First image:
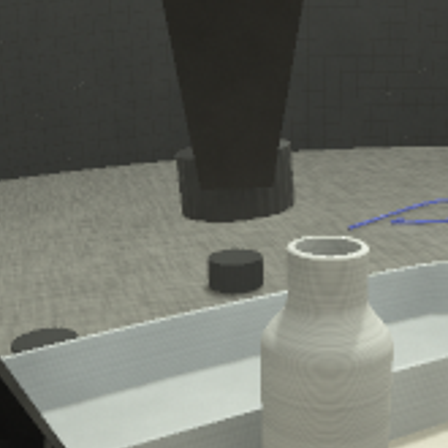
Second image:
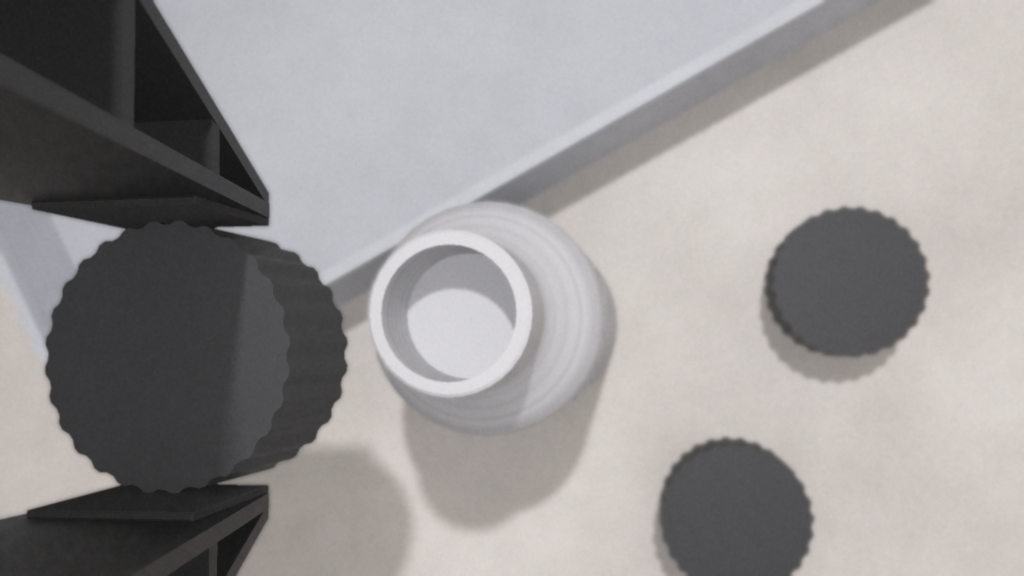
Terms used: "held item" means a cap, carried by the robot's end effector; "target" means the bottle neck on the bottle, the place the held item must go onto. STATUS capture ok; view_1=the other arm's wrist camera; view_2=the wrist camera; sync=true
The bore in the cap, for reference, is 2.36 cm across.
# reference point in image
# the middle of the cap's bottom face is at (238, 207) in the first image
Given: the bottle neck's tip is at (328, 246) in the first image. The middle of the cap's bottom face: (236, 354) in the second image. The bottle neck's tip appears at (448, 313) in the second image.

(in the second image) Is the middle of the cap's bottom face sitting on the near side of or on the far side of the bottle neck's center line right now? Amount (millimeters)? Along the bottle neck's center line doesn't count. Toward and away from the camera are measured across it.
Far side, 24 mm
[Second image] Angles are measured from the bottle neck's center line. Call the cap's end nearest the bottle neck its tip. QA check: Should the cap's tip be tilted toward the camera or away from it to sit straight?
The tip should be tilted 4° away from the camera.
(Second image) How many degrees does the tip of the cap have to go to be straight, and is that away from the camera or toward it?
4°, away from the camera
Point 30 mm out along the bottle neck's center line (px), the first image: (329, 137)
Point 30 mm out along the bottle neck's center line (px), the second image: (386, 304)
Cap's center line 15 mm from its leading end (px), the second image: (168, 356)
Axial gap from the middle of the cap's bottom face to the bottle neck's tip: 13 mm
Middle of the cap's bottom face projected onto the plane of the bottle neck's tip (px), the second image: (275, 353)
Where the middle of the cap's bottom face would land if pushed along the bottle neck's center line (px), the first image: (239, 253)
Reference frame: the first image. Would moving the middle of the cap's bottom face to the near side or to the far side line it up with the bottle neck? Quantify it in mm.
Far side, 7 mm
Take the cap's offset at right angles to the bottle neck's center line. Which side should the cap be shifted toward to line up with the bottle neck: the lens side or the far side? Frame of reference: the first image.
the far side
